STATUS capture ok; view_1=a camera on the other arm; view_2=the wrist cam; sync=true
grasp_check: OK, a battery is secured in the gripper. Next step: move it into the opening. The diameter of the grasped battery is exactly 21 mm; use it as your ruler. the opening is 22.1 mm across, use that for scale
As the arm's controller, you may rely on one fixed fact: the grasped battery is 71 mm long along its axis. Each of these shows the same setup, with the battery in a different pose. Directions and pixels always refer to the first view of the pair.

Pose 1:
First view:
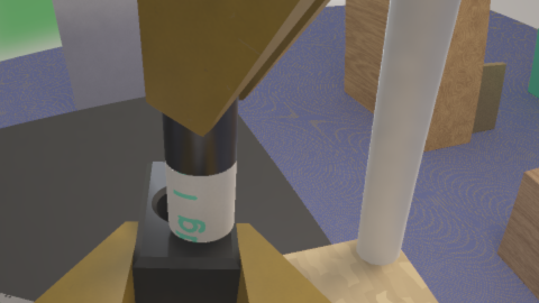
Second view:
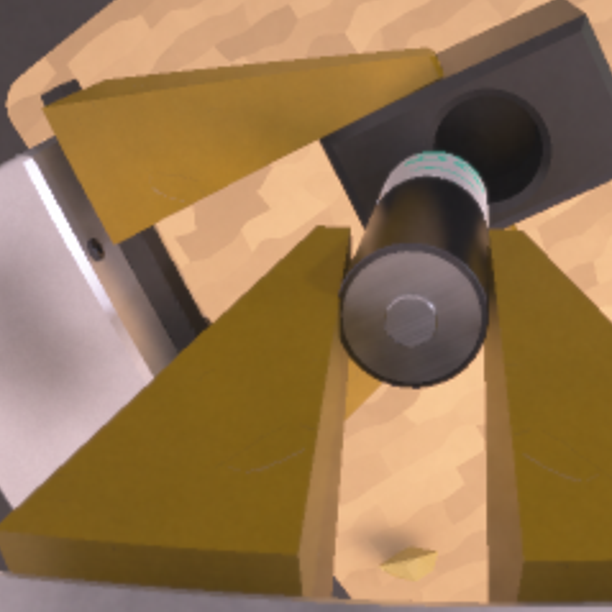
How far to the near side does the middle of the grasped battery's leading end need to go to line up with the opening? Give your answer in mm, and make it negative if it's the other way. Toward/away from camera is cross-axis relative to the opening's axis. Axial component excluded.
-14
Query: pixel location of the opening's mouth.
(187, 202)
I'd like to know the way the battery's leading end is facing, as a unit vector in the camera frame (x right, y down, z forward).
[0.05, 0.79, 0.61]

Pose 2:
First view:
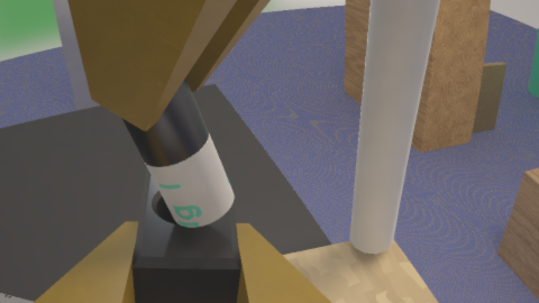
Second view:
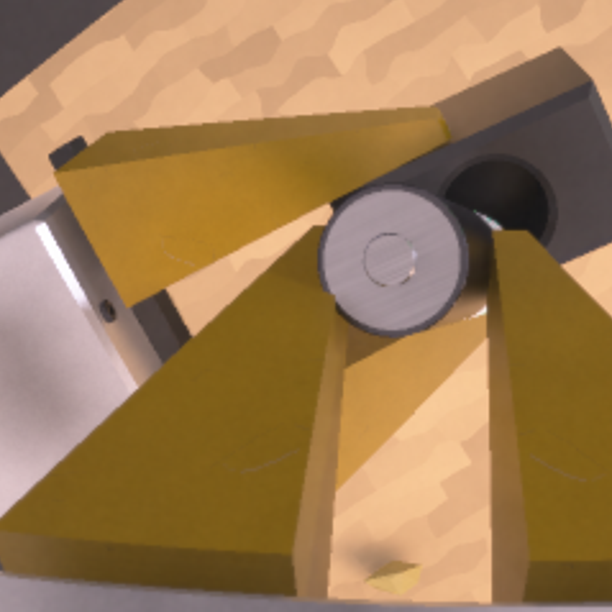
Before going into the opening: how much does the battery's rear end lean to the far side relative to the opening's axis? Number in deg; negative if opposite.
-1.9
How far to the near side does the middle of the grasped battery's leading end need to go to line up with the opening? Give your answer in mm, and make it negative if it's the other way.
-9
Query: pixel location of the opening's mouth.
(187, 202)
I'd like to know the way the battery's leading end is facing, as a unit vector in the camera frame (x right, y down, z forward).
[0.38, 0.73, 0.57]

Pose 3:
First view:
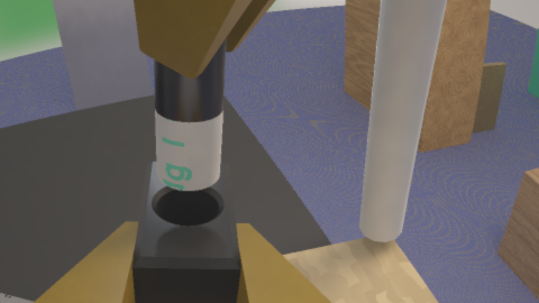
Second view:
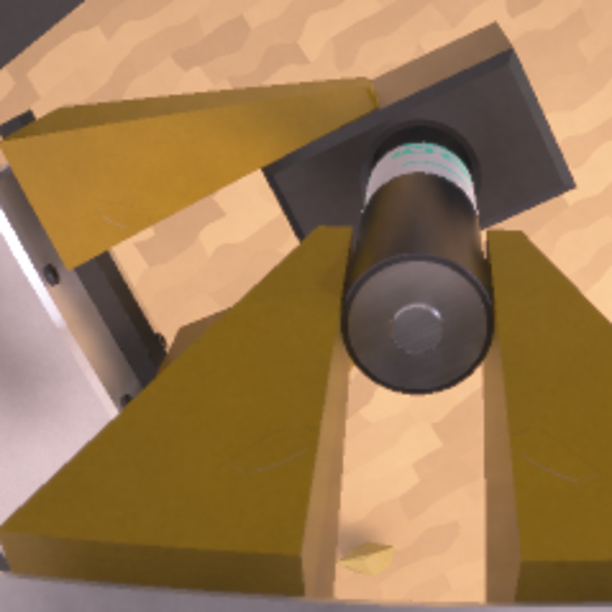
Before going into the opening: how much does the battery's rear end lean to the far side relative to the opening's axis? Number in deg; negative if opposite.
0.0
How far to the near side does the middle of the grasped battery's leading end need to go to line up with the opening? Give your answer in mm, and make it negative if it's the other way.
0
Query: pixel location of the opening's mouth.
(187, 202)
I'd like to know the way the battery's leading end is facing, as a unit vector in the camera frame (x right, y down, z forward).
[0.01, 0.79, 0.61]
